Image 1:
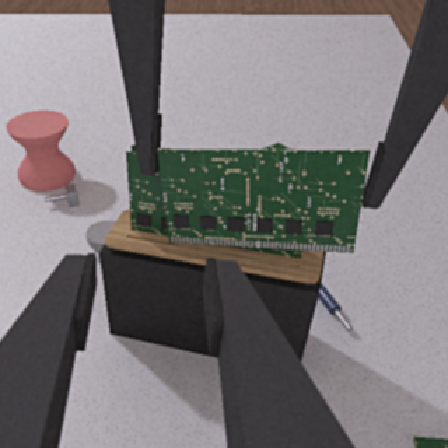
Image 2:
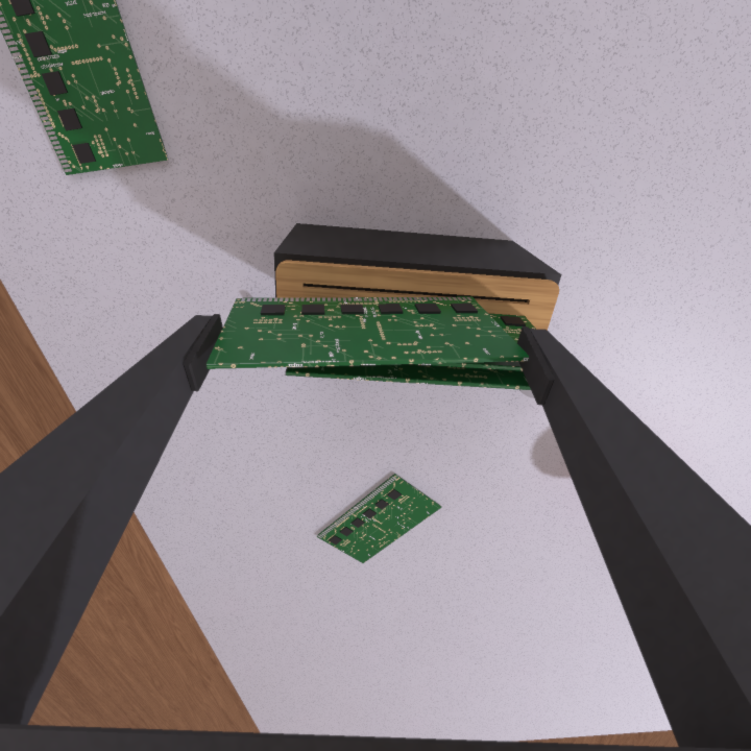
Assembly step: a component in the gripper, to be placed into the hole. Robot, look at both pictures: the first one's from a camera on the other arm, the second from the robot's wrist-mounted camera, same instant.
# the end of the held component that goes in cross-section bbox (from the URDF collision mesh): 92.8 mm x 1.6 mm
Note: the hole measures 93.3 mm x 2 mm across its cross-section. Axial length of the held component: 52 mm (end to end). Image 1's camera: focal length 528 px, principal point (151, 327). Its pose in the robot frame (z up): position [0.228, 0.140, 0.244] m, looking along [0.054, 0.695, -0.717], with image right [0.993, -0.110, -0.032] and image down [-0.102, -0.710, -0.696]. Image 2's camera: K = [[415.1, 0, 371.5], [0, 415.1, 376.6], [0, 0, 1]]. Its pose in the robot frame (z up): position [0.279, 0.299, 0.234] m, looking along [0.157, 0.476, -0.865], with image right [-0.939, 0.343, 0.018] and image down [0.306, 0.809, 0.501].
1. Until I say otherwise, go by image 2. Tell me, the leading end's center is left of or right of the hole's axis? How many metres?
left, 0.024 m
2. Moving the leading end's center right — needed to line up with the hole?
yes
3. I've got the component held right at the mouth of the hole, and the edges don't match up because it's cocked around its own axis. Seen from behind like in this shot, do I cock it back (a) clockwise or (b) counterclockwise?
a
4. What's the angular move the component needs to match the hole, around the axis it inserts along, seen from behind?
2 degrees clockwise
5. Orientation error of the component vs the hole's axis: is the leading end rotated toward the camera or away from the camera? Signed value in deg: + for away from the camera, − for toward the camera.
-2
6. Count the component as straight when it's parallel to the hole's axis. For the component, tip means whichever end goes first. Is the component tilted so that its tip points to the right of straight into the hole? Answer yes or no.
no
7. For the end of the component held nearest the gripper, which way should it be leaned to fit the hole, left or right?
left
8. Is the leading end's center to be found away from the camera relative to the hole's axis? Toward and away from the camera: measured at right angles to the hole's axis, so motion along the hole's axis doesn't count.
no
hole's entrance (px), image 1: (209, 250)
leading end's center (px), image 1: (257, 246)
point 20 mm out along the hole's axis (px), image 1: (211, 218)
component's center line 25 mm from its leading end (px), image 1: (257, 204)
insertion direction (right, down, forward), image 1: [0.03, 0.70, 0.72]
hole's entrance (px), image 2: (417, 294)
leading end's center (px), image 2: (358, 299)
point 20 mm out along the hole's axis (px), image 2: (424, 312)
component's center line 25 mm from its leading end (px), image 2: (365, 324)
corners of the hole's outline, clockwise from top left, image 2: (307, 283), (525, 299), (524, 304), (307, 288)
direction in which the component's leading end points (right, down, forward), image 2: [-0.12, -0.51, 0.85]
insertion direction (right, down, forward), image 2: [-0.02, -0.50, 0.87]
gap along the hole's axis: 0.006 m
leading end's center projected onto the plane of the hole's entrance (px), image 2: (358, 294)
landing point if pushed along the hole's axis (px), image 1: (255, 256)
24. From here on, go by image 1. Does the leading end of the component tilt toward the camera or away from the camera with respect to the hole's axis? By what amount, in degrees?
toward, 1 degree
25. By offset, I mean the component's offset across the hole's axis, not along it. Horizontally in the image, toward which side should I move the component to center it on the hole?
The left.
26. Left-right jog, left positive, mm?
24 mm
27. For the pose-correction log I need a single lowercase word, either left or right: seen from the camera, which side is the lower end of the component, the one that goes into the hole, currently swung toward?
right
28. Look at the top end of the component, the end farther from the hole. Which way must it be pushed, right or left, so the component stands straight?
Right
